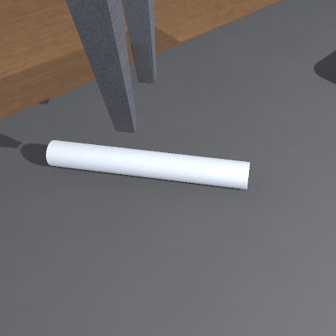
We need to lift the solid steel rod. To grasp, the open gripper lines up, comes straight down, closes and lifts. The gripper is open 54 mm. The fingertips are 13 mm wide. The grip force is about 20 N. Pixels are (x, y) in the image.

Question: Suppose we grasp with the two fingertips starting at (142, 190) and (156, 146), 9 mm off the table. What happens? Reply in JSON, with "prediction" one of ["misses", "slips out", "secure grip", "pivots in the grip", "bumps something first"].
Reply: {"prediction": "secure grip"}
